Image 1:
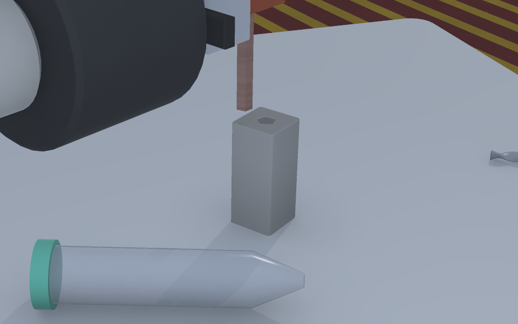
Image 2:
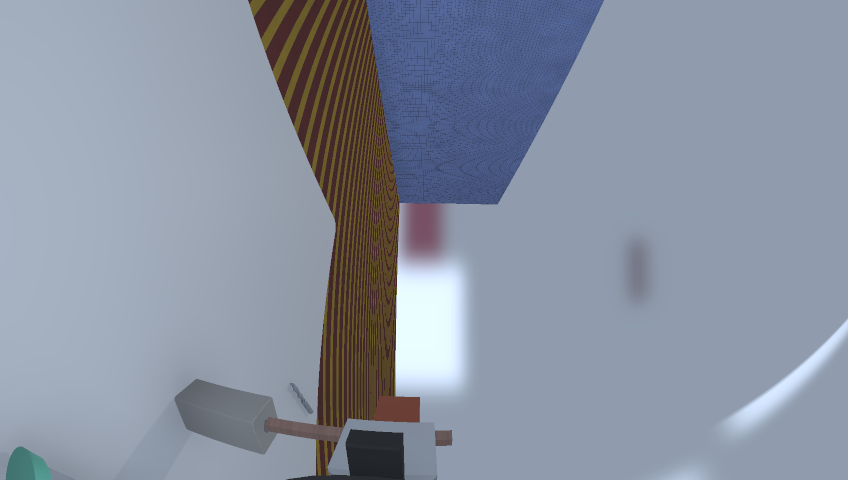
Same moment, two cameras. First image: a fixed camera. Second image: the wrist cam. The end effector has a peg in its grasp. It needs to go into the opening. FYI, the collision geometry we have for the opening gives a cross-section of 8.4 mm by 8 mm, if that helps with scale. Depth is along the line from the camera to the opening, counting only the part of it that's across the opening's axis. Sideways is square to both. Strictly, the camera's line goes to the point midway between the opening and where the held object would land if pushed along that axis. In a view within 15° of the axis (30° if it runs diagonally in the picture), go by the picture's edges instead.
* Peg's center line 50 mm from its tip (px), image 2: (375, 436)
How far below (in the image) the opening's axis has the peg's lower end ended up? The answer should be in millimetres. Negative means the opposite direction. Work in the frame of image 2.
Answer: -1
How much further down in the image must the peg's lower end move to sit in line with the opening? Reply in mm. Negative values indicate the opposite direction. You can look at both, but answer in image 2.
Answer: 1
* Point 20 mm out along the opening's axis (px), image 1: (267, 79)
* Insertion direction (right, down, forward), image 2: [-1.00, -0.01, 0.00]
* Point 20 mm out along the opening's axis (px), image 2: (304, 433)
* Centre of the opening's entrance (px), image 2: (267, 425)
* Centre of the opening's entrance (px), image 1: (266, 120)
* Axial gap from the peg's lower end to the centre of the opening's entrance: 6 mm
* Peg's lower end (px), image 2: (269, 423)
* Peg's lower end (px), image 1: (244, 108)
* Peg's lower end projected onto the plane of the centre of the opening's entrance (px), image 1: (243, 120)
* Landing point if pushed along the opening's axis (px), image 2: (258, 421)
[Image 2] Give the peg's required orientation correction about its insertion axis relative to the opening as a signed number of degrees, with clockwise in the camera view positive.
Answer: -28°
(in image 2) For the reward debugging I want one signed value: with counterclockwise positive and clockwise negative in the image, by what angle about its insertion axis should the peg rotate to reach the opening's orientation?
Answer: 28°
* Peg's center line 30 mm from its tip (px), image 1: (244, 44)
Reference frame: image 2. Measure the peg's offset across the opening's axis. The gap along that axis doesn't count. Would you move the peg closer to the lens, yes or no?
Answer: No
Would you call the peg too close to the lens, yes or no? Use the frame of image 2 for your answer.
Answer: Yes
